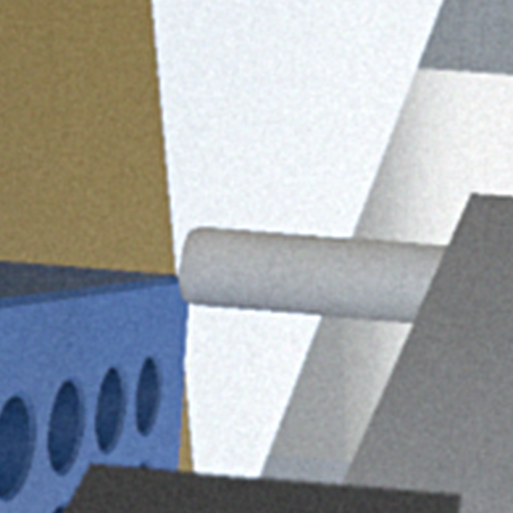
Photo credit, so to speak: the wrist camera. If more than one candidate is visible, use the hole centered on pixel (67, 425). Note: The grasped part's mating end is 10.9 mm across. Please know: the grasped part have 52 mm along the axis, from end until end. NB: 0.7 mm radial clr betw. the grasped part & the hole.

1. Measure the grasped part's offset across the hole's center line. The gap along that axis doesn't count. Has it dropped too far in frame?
No
